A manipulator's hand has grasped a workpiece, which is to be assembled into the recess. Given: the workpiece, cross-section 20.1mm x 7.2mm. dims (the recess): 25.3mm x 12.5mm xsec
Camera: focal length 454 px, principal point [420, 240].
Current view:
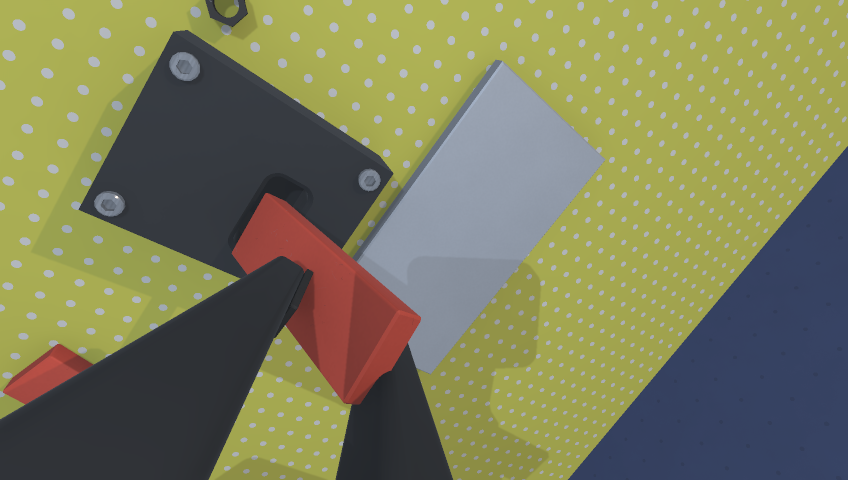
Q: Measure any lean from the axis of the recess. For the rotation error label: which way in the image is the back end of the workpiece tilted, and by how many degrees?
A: Right, 21°

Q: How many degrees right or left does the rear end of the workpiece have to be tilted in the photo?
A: 21° left.

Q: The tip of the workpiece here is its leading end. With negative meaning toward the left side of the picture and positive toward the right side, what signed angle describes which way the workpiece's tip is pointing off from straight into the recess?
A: -21°

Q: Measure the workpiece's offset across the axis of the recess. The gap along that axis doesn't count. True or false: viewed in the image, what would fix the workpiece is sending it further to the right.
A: True

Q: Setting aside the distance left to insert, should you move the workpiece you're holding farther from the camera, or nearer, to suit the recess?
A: Nearer

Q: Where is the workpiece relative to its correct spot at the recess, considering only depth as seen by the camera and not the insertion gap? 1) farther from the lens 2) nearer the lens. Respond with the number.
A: 1
